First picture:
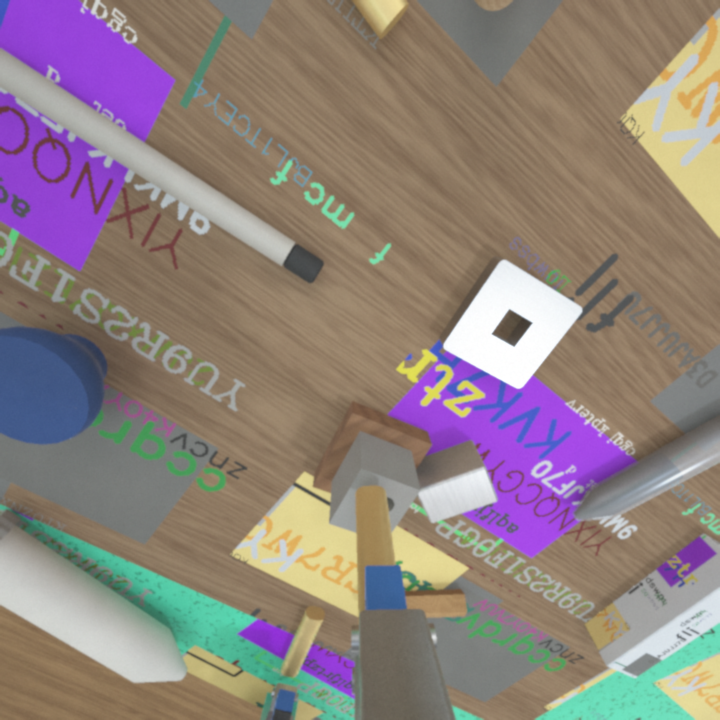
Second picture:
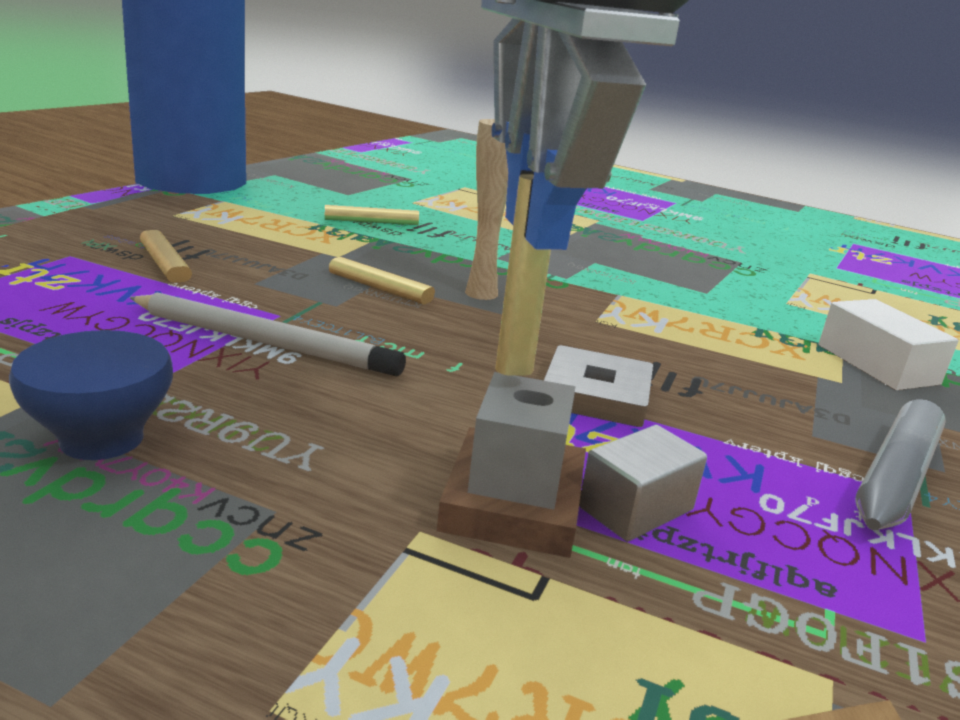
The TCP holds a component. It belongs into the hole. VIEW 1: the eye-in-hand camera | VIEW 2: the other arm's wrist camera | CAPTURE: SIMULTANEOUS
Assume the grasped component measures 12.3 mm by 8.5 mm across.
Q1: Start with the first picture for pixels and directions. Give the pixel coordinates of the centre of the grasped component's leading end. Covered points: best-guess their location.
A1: (370, 494)
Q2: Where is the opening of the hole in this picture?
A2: (379, 503)
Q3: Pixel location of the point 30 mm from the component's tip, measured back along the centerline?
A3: (375, 558)
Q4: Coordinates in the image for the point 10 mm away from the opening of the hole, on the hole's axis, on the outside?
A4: (381, 522)
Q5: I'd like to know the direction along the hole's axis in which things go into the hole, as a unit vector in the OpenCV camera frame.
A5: [-0.02, -0.40, 0.92]
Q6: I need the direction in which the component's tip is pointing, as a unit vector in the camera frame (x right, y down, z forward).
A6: [-0.04, -0.38, 0.93]
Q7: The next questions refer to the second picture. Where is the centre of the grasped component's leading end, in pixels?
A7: (514, 369)
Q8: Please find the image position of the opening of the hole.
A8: (533, 397)
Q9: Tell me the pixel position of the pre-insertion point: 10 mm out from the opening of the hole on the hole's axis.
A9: (537, 369)
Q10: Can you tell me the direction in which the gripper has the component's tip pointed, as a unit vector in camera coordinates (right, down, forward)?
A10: [-0.11, 0.91, 0.41]
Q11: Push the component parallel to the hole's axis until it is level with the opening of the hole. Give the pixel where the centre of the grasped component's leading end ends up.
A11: (512, 383)
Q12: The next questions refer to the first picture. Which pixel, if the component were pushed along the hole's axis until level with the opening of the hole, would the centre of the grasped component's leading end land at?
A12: (370, 485)
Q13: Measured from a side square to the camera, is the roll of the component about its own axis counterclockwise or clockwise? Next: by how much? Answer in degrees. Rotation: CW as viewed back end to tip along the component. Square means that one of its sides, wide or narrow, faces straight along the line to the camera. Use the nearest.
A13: clockwise, 4°
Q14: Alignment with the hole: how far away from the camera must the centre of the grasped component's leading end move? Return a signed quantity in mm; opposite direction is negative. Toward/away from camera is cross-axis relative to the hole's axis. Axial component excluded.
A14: 10
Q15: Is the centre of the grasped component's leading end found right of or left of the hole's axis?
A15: left
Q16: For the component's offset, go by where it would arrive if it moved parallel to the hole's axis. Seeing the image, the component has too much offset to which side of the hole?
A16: The left
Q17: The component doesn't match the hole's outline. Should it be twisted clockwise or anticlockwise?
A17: clockwise
